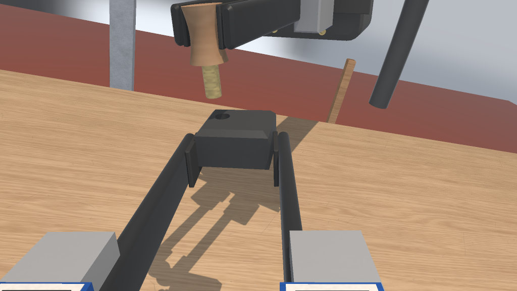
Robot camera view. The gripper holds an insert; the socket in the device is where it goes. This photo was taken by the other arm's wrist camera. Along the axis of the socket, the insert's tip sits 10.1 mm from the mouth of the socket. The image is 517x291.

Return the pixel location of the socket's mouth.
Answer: [222, 116]

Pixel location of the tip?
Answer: [214, 96]

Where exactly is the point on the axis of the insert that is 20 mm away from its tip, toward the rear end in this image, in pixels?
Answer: [207, 47]

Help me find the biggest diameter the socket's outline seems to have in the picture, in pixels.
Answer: 16

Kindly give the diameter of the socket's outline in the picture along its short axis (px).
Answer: 6

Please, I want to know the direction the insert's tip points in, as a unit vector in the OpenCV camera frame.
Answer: [0.07, 0.90, 0.43]

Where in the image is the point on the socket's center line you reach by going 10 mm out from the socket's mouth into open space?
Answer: [220, 94]

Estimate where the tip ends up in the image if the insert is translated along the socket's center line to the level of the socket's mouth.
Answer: [216, 118]

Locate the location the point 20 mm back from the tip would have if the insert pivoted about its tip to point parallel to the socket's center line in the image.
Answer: [208, 47]

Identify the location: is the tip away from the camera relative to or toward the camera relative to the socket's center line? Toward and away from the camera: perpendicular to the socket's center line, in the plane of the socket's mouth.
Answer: toward

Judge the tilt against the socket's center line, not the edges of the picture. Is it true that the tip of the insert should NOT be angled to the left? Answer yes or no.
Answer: no

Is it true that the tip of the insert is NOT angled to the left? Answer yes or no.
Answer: yes

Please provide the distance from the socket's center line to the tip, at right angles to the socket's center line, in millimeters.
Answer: 3.3
